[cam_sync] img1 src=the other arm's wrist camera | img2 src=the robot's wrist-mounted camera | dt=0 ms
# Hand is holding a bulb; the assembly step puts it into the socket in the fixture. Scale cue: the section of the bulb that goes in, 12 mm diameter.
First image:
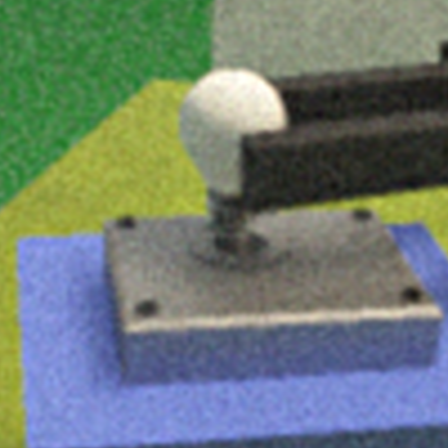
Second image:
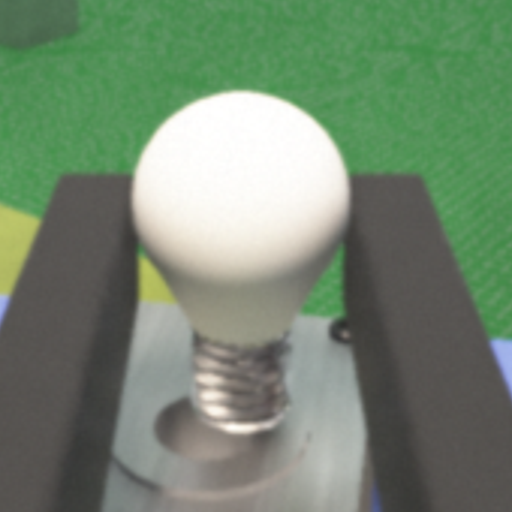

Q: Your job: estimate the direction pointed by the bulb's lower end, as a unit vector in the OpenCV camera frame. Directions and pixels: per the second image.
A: [0.00, 0.93, 0.37]

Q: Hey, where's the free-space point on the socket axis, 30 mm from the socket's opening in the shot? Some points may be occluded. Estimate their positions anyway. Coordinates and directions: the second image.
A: (204, 197)

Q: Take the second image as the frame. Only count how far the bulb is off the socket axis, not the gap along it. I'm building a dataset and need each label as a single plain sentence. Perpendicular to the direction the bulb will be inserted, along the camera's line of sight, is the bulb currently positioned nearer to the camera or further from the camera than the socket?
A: It is positioned further from the camera.

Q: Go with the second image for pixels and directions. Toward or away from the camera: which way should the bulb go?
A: Toward the camera

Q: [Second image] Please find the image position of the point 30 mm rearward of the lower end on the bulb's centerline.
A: (241, 173)

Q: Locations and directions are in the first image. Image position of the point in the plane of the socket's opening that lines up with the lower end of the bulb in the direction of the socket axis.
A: (230, 235)

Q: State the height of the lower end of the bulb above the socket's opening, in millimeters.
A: 2.0 mm

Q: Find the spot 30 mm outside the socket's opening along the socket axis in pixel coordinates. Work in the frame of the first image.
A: (245, 122)

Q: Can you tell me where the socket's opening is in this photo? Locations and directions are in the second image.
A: (208, 425)

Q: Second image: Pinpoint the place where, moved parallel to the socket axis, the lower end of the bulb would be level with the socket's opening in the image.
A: (241, 420)

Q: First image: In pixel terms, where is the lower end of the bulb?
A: (231, 228)

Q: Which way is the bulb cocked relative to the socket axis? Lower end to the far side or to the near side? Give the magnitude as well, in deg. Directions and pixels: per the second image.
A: Near side, 2°

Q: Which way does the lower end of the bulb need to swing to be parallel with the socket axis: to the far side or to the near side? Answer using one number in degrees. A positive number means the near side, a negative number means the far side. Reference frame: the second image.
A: -2

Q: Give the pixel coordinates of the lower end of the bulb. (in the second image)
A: (241, 406)

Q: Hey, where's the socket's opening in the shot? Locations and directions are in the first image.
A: (240, 242)

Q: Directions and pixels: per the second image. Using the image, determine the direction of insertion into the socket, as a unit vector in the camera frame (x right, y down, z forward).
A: [0.00, 0.91, 0.40]

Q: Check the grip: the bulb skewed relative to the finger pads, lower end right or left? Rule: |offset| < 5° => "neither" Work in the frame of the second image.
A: neither

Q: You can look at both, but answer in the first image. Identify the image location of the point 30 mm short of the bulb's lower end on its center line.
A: (231, 109)
